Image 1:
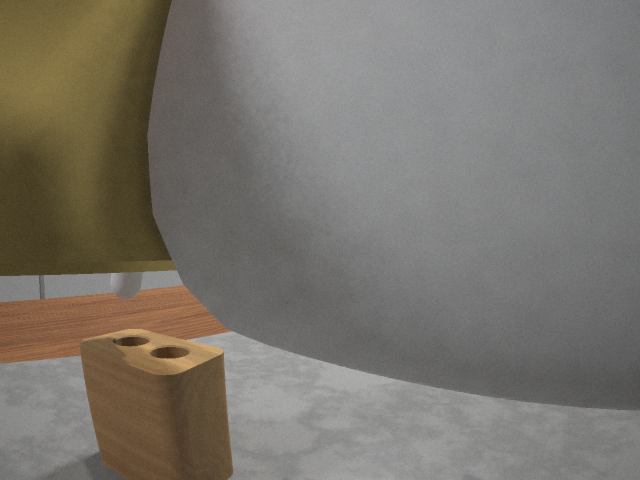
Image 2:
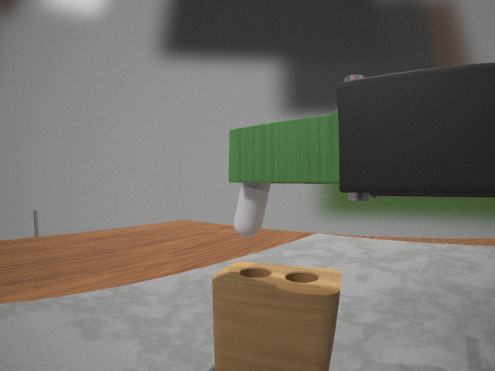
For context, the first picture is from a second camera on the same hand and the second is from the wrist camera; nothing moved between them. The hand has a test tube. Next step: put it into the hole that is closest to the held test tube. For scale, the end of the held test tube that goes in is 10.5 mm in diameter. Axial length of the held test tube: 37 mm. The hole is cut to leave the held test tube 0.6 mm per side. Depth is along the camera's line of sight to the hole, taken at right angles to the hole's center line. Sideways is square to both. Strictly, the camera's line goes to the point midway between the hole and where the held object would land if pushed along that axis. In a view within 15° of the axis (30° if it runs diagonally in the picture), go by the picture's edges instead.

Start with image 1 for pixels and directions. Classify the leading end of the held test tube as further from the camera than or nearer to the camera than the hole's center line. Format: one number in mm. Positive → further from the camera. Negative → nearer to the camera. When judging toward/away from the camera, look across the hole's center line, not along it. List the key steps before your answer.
Image 1: lower end at (123, 298), hole at (131, 340)
Image 2: lower end at (245, 236), hole at (255, 272)
Let g be the gap along the axis, d the offset away from image 1's camera, and s the offset to the right in image 1
s ≈ -1.7 mm
In image 1 it looks 13.6 mm out along the axis: 0.96 g + 0.28 d = 13.6
In image 2 it looks -4.0 mm across the axis (right is positive): -0.56 d + 0.83 s = -4.0
Solving: g = 12.8 mm, d = 4.6 mm
Answer: +4.6
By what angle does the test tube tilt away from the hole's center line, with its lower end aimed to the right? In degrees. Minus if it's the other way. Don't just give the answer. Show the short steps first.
Lower end at (123, 298)
10 mm back along its center line: (127, 268)
If it were straight, that would be at (122, 267)
The difference has a component of 5.2 px to the right
At about 2.97 px/mm, that's 5.2 / 2.97 = 1.8 mm
Its tail end leans asin(1.8 / 10) = 10° that way, so its lower end points to the left
Answer: -10
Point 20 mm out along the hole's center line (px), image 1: (128, 278)
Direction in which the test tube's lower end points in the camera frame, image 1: [-0.20, 0.98, -0.04]
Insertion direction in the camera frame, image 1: [-0.01, 1.00, -0.01]
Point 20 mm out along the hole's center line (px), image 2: (256, 218)
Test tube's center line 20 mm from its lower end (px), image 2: (256, 183)
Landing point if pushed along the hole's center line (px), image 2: (244, 269)
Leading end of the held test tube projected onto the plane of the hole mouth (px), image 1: (126, 336)
